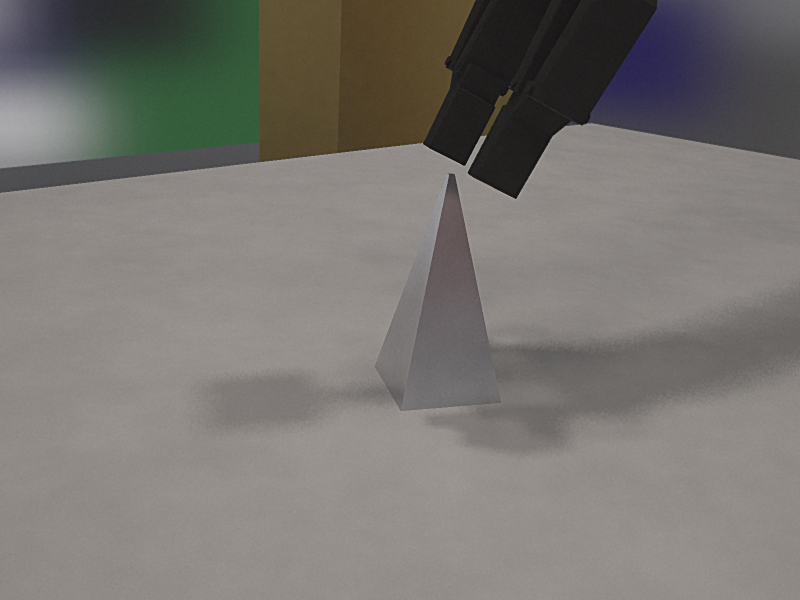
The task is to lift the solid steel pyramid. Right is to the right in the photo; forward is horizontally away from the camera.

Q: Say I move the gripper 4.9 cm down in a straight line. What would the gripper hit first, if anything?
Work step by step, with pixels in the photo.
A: Path of the gripper's tip: (465, 169) to (457, 278)
Height above the table: 10.1 cm to 5.2 cm
Nothing is in the way.
Answer: Nothing
